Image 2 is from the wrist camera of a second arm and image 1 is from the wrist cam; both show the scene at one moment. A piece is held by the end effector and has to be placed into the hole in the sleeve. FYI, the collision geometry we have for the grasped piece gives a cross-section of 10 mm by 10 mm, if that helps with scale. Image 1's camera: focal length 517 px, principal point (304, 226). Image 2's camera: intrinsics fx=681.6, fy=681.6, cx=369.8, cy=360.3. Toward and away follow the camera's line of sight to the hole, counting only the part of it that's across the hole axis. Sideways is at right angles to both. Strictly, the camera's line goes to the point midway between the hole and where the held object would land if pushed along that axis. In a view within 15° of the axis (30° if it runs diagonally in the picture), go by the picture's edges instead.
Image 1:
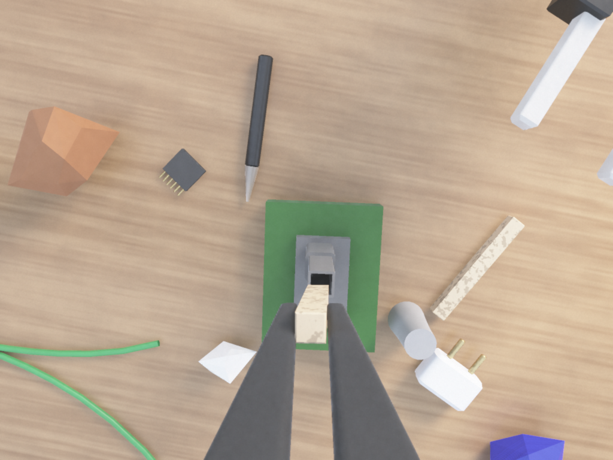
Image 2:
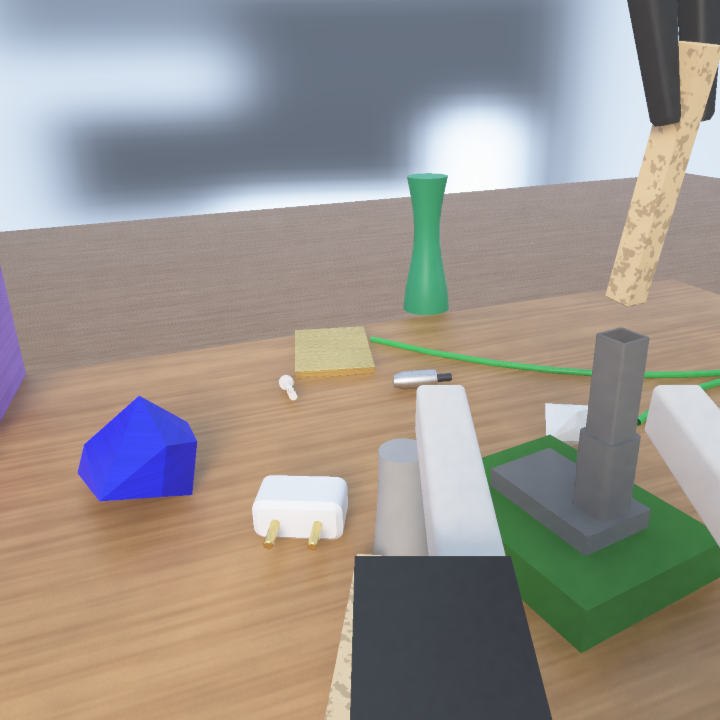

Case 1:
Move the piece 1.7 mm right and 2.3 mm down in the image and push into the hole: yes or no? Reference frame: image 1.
No. That move goes the wrong way. Swing the piece's back end 2.3 deg right and 8.2 deg down in the image, pivoting on its tip. Twist it 2.3 deg clockwise, as seen from its back end. Move the piece 1.7 mm right and 2.3 mm up in the image. Then slide it straight in.
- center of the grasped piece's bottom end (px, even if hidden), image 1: (318, 295)
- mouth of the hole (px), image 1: (321, 284)
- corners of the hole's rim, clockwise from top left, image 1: (310, 273), (332, 274), (331, 295), (310, 294)
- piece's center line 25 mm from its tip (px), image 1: (316, 302)
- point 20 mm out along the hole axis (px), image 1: (321, 294)
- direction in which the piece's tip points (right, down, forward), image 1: [0.06, 0.01, 1.00]
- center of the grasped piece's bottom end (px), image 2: (625, 300)
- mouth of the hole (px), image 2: (622, 335)
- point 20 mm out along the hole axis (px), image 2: (629, 283)
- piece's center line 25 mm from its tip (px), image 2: (644, 233)
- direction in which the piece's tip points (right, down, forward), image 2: [-0.09, 0.88, 0.47]
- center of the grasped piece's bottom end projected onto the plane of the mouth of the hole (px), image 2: (620, 333)
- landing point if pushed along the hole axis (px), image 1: (317, 288)
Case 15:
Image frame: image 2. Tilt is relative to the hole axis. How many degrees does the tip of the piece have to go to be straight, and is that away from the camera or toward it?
3.1°, toward the camera
